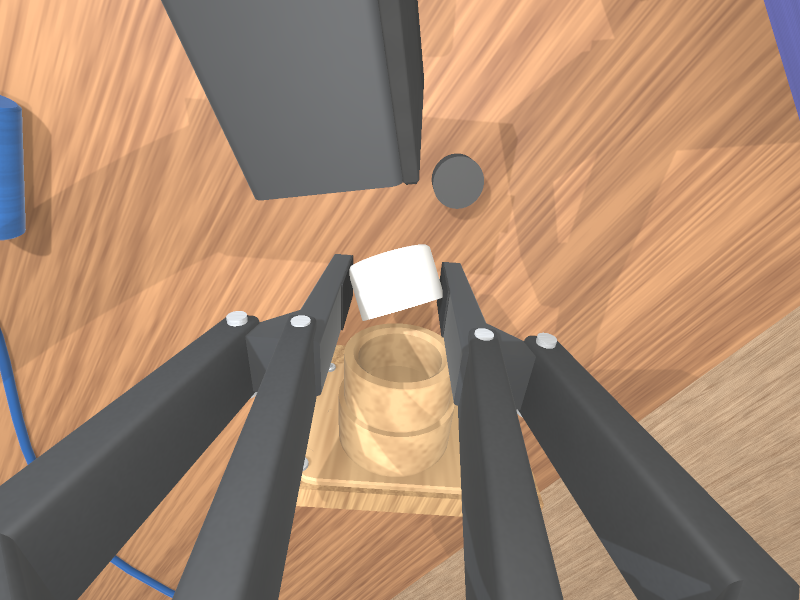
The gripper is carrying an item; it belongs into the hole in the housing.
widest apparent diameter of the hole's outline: 84 px
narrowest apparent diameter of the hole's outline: 49 px
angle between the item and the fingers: 117°
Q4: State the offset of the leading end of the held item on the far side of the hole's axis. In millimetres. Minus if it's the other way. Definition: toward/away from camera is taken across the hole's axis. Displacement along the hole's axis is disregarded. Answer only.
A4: 3.7
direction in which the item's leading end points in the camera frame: [0.28, 0.96, -0.01]
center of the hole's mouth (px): (400, 352)
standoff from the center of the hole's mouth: 15.9 mm
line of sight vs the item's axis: 89°
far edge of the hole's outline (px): (402, 330)
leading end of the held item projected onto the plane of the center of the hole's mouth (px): (400, 346)
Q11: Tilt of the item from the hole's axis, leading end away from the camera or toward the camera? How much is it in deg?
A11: toward, 27°
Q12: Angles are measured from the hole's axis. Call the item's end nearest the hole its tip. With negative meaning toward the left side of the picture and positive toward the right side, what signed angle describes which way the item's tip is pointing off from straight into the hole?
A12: +21°
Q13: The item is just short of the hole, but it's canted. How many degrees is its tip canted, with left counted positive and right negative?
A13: -21°
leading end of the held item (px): (403, 308)
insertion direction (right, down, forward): [-0.07, 0.89, 0.45]
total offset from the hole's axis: 3.7 mm
